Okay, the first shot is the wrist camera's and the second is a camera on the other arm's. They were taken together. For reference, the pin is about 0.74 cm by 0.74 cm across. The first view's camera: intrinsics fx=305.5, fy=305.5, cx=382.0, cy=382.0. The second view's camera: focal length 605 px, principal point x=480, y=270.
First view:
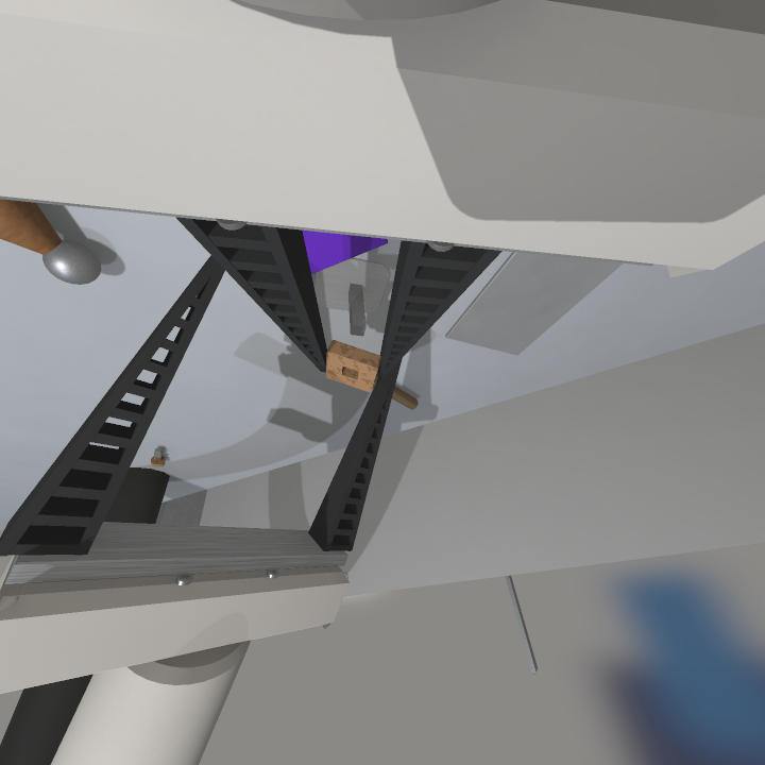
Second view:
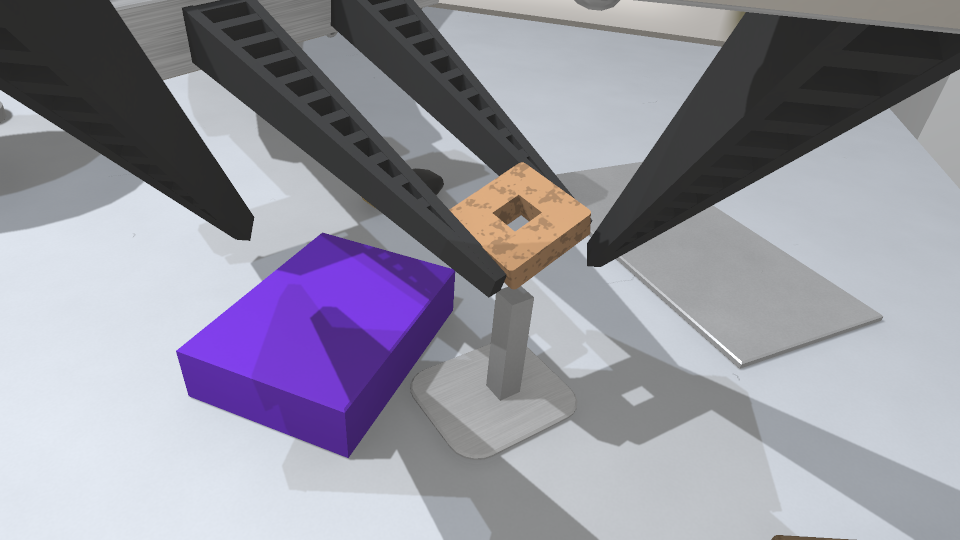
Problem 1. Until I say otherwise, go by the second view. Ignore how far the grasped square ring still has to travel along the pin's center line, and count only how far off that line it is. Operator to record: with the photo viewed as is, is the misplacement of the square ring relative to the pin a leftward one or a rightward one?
Leftward
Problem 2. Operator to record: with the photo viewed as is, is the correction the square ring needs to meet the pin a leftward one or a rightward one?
Rightward
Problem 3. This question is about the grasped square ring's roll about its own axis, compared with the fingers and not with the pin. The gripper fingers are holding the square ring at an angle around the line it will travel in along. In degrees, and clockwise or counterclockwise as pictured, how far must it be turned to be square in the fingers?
5 degrees, counterclockwise
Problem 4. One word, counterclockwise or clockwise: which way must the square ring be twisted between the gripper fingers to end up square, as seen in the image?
counterclockwise
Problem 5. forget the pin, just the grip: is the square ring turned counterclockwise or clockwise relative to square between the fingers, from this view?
clockwise
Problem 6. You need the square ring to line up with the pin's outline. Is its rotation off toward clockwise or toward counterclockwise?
It's off toward counterclockwise.
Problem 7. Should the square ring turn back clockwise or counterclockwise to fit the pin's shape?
clockwise
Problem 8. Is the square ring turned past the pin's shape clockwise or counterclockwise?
counterclockwise
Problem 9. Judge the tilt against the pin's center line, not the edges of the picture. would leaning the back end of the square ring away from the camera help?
yes
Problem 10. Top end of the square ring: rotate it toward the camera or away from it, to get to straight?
Away
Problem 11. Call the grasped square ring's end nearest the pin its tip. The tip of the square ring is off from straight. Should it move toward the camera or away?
toward
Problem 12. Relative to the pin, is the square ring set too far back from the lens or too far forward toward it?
Too far forward toward the lens, 3 mm.
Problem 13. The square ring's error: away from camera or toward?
Toward the camera.
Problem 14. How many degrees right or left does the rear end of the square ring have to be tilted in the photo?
9° right.
